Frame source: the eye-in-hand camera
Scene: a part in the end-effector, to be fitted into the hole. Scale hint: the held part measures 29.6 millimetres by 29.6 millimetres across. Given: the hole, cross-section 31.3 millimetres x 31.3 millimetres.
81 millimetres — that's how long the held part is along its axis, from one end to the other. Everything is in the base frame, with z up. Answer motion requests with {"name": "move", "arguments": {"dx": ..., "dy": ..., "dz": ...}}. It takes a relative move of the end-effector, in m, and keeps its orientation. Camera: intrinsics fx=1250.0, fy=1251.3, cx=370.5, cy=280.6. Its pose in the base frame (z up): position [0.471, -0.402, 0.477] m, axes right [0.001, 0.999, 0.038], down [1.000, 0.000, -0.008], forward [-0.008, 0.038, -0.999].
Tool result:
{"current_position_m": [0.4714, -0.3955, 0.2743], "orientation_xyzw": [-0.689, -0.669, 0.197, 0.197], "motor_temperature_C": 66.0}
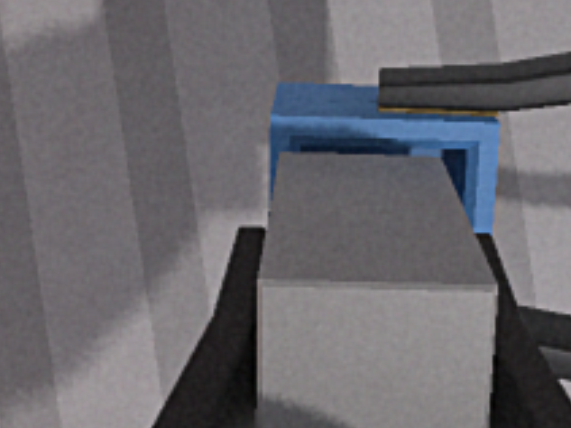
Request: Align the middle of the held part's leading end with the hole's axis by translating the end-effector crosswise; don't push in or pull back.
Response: {"name": "move", "arguments": {"dx": 0.0002, "dy": 0.0044, "dz": 0.0000}}
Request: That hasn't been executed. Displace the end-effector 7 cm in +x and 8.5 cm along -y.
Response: {"name": "move", "arguments": {"dx": 0.0700, "dy": -0.0850, "dz": 0.0000}}
